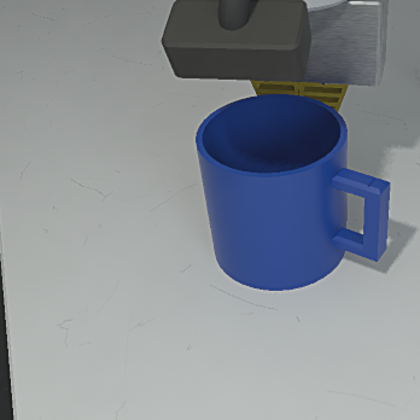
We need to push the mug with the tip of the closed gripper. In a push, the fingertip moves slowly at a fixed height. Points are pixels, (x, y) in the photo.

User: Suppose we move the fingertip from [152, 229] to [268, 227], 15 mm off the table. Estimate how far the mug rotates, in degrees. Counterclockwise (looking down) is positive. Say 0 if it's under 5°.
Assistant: 0
